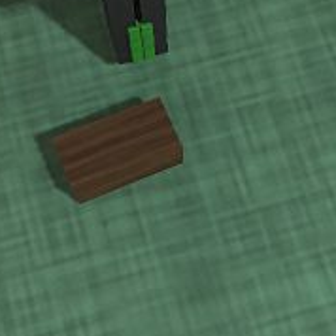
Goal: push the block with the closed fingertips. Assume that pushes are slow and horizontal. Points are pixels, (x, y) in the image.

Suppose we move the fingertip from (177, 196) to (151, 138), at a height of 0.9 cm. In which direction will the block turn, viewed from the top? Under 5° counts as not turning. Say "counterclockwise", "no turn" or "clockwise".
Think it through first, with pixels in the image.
In the image, it goes mostly up.
The center of mass is at (119, 151).
The push's line passes right of the center of mass.
Pushing up, right of the center of mass, turns it counterclockwise.
Answer: counterclockwise
